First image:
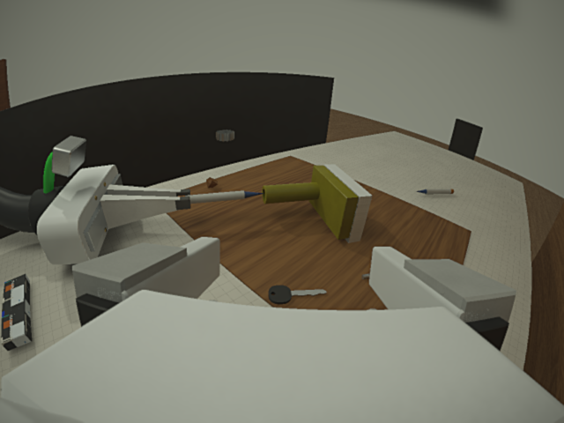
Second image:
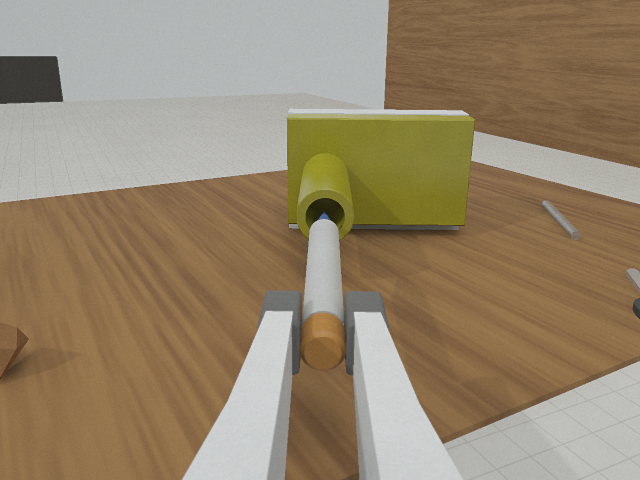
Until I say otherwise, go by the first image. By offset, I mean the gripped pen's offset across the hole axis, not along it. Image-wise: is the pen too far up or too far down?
Too far up
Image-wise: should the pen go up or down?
Down
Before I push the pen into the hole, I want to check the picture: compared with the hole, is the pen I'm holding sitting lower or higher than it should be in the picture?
higher
